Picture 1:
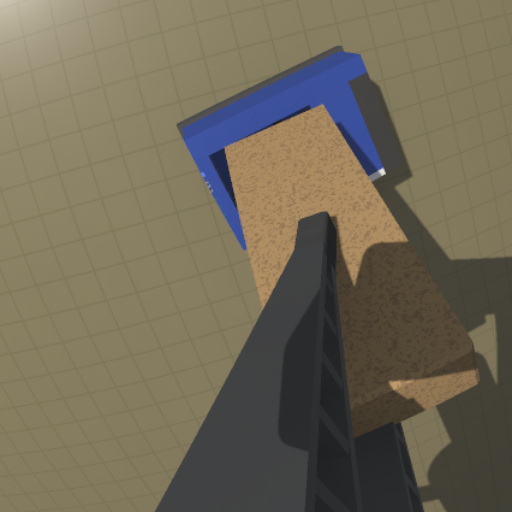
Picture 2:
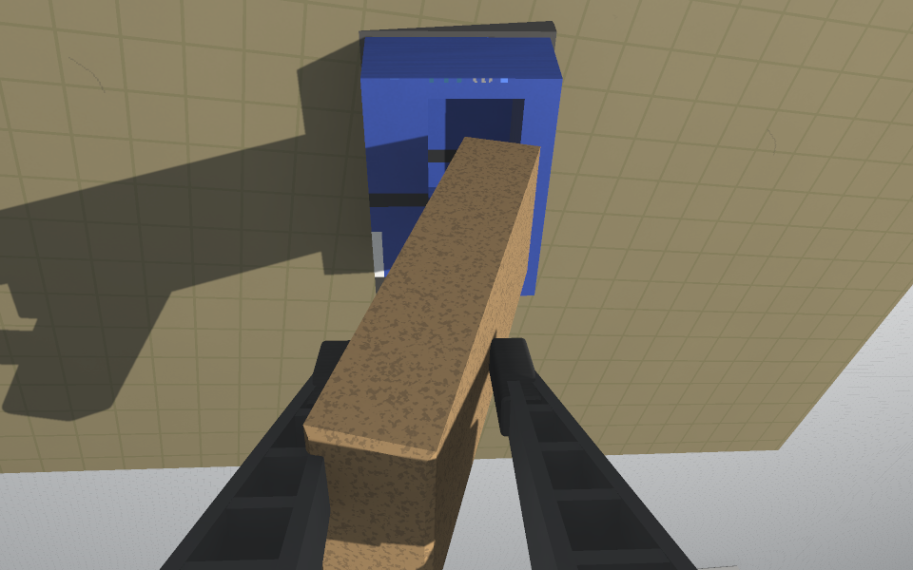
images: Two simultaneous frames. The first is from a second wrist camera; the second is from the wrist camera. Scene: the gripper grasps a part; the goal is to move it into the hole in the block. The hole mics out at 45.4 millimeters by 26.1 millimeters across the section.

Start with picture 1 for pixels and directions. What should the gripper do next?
Tilt the part's back end 17.5° up in the image, pivoting on its tip. Move the part 7.9 mm down in the image. Then slide it straight in.
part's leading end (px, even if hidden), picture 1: x=282, y=145
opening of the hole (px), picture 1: x=272, y=158
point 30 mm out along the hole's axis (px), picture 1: x=291, y=180
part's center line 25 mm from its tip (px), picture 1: x=297, y=183
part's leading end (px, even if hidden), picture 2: x=498, y=205
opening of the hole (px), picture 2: x=473, y=169
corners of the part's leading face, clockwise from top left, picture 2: x=469, y=139, x=536, y=148, x=523, y=265, x=464, y=255
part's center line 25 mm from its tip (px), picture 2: x=480, y=250
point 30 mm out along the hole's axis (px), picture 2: x=479, y=235
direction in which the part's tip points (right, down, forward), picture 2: [0.23, -0.55, 0.80]
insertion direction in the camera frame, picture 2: [-0.04, -0.68, 0.73]
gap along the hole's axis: 10.9 mm
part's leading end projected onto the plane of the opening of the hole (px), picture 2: x=495, y=182
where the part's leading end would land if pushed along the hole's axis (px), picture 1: x=276, y=138
